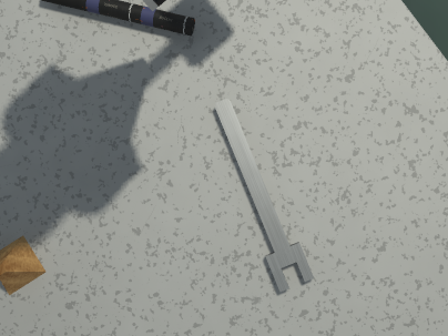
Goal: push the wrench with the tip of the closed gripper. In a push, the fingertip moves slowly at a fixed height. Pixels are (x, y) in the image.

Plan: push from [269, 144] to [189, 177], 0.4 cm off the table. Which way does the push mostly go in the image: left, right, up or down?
left

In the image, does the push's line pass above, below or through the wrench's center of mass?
Above it

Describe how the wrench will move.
It slides, and turns counterclockwise by about 40° (seen from above).
